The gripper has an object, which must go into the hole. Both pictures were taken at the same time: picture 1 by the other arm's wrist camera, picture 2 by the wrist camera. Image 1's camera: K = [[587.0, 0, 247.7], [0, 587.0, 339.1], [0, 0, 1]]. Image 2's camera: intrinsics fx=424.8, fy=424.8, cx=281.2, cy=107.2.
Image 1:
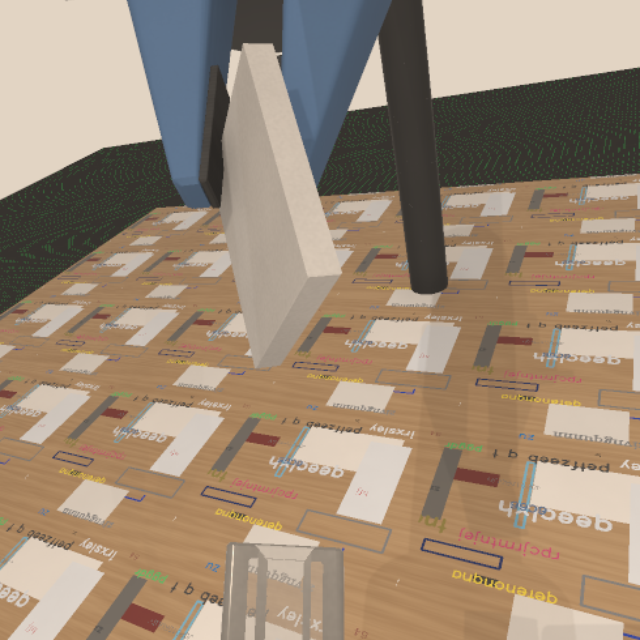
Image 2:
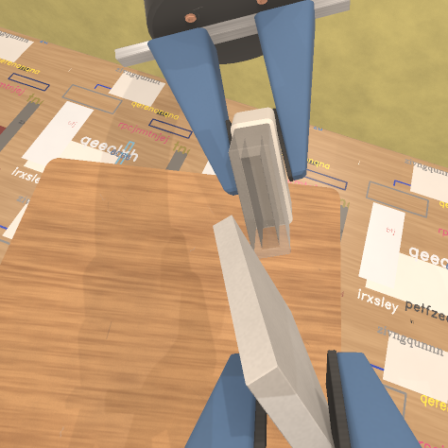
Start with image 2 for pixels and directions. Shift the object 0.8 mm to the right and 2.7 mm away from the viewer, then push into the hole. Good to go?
Not yet. Swing the object's tail end 14 degrees to the left and 5 degrees away from the viewer, pivoting on its leading end. Turn it 15 degrees clockwise, as seen from its tail end. Then make that move, and slide it straight in.
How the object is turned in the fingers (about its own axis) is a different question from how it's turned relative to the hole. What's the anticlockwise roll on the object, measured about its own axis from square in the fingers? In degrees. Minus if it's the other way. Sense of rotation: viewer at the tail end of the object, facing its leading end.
26
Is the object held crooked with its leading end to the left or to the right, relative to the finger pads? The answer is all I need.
left
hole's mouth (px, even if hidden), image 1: [285, 554]
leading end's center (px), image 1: [292, 328]
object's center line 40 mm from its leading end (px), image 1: [247, 153]
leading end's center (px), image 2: [254, 270]
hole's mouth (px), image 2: [260, 205]
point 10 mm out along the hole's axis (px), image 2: [259, 220]
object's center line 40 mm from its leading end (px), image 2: [295, 398]
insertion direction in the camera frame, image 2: [-0.01, -0.33, 0.94]
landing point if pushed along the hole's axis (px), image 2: [259, 198]
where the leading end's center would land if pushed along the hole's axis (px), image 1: [285, 553]
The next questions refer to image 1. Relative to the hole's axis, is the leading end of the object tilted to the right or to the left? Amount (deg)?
right, 15 degrees
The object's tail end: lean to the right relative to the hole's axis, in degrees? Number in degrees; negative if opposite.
-15
